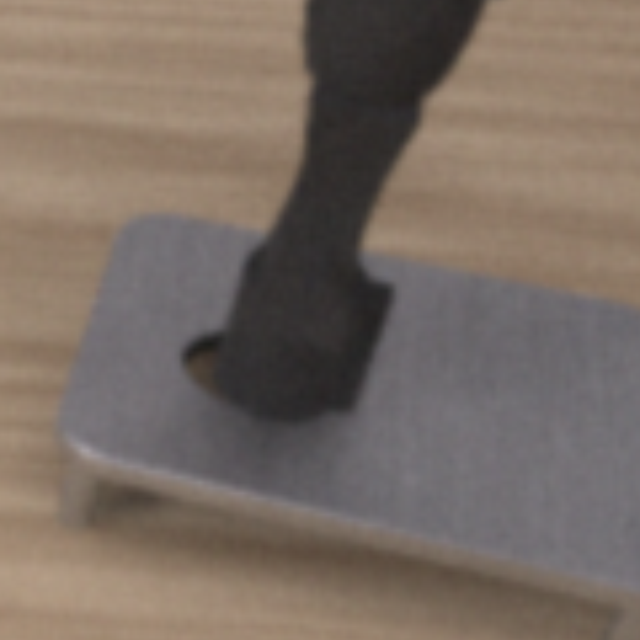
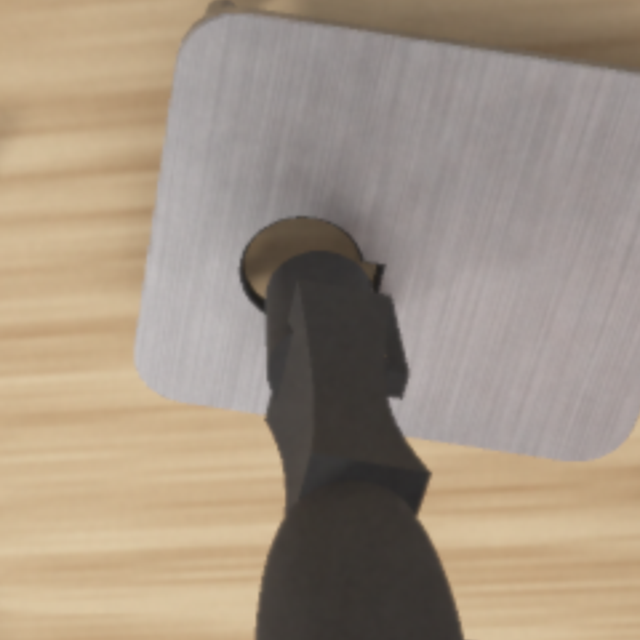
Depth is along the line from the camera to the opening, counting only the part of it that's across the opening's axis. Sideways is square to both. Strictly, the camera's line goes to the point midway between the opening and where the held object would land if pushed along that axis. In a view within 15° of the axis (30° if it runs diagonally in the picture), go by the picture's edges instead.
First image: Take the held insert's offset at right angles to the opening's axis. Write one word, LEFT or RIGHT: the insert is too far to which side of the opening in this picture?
RIGHT
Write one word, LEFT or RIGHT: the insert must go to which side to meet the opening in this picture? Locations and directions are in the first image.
LEFT
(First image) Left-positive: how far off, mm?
-3.4 mm
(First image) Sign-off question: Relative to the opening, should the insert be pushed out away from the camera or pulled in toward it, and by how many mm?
Out away from the camera, 3.2 mm
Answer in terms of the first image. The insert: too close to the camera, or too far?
Too close
